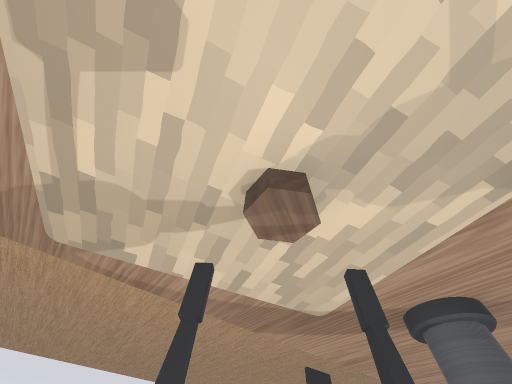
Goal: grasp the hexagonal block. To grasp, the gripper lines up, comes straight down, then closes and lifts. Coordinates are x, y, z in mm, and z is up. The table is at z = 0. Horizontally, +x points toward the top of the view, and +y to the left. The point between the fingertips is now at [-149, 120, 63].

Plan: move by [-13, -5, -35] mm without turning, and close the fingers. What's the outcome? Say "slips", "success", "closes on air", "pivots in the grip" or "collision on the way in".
closes on air

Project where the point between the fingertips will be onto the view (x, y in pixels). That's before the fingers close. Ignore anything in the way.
[282, 237]

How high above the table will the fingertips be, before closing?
28 mm

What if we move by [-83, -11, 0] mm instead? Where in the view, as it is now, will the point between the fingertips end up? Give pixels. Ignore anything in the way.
[285, 330]

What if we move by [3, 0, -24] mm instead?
[277, 234]
